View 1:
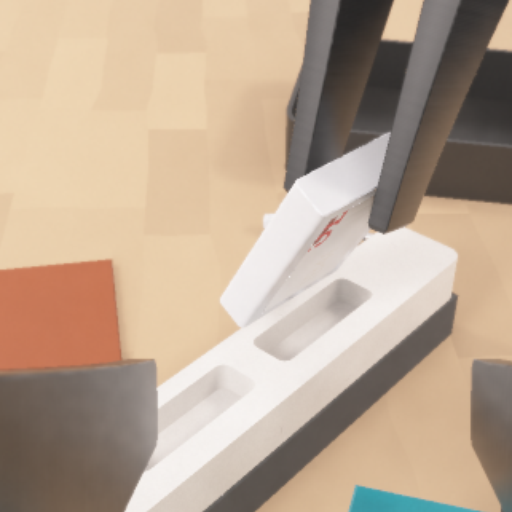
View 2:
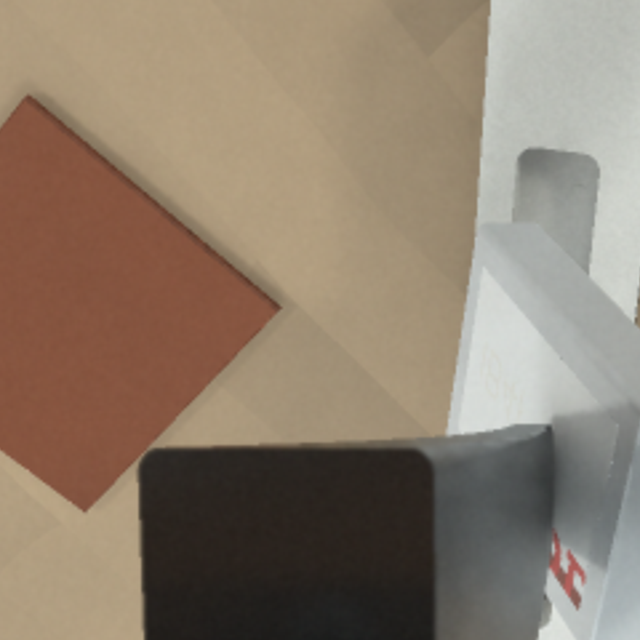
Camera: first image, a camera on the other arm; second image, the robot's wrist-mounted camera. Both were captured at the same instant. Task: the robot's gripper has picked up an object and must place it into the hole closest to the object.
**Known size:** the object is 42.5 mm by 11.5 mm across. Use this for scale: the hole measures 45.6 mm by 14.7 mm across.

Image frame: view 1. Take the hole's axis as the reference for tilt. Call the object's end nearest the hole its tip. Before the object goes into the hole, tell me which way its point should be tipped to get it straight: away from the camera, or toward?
Toward
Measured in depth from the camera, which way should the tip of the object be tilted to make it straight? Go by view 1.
Toward the camera
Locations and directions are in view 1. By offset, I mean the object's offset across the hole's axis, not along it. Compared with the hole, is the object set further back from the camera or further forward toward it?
Further forward
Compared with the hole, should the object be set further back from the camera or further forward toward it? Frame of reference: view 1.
Further back
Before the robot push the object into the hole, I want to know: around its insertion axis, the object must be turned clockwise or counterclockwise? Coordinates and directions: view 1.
Counterclockwise
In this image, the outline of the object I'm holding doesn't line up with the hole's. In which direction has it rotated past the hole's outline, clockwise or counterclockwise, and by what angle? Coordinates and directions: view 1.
Clockwise, 4°.
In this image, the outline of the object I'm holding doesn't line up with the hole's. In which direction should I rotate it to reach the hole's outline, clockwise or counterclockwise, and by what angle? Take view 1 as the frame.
Counterclockwise, 4°.
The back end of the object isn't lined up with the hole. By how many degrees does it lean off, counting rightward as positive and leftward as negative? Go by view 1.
+21°
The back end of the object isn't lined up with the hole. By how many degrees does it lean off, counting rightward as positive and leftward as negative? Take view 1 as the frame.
+21°
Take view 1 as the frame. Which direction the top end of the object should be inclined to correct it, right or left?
It should be inclined to the left.
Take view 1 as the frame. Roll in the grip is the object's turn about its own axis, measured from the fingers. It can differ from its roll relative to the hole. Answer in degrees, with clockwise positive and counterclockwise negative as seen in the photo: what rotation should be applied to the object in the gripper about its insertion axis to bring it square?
-12°
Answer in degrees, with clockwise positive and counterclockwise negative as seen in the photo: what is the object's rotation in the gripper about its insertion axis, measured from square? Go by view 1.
+12°
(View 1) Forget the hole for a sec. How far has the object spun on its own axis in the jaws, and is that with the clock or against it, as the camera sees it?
12 degrees with the clock
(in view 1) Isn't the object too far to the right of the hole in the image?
No
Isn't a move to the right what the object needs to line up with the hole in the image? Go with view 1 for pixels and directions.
Yes
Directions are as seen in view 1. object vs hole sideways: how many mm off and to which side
10.9 mm, left
